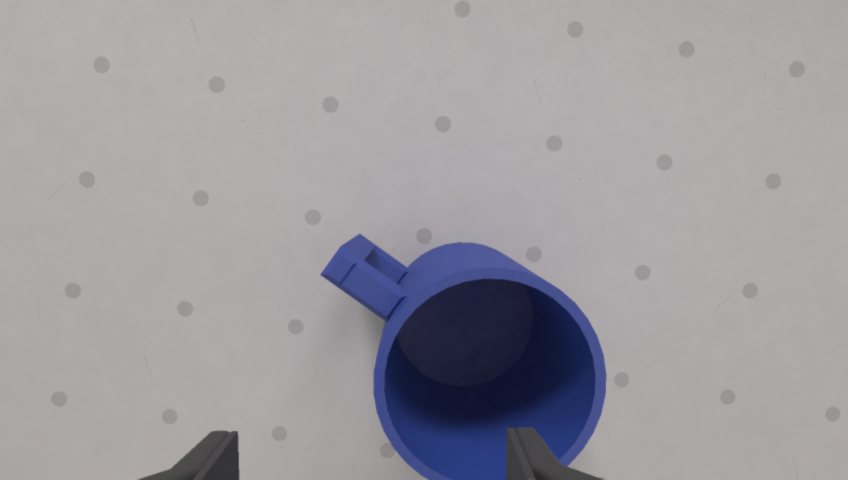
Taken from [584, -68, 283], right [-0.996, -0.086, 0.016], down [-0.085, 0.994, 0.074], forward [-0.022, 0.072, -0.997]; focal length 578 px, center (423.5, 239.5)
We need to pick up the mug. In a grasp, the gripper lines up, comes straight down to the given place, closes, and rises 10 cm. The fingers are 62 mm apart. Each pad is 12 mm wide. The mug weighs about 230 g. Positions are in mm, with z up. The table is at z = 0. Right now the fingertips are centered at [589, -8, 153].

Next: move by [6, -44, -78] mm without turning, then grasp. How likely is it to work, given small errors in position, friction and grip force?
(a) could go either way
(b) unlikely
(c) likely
b
